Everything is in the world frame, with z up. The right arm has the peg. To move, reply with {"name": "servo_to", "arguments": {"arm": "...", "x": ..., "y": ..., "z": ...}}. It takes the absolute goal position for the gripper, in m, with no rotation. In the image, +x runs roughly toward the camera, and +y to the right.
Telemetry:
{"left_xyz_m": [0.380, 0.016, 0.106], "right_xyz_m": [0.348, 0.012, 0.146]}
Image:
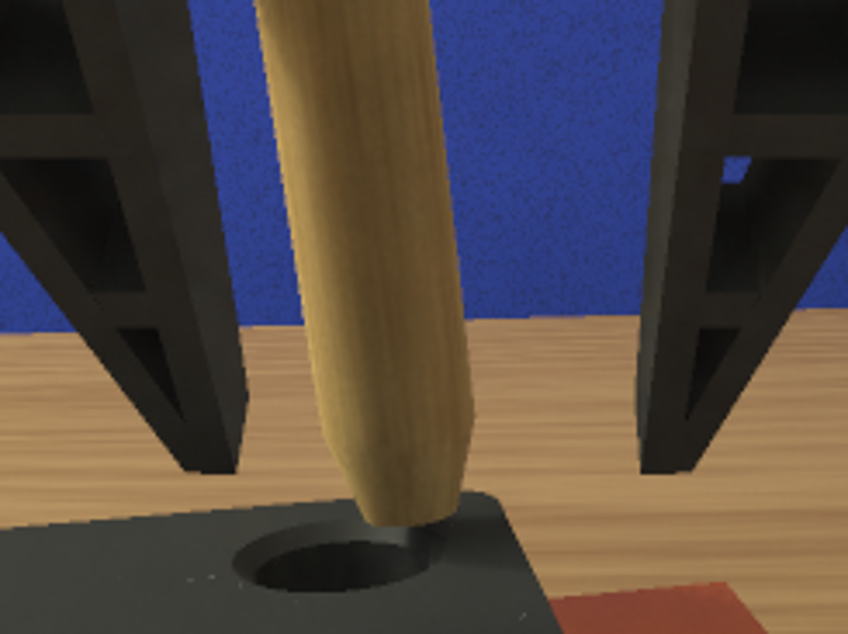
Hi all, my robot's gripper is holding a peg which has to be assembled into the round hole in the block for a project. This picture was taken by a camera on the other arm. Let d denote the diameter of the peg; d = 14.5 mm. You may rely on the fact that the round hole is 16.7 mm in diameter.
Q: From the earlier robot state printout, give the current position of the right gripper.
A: [0.348, 0.012, 0.146]

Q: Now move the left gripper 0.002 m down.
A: {"name": "servo_to", "arguments": {"arm": "left", "x": 0.380, "y": 0.016, "z": 0.104}}

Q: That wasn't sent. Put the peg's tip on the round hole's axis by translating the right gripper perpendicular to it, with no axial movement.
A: {"name": "servo_to", "arguments": {"arm": "right", "x": 0.352, "y": 0.005, "z": 0.146}}
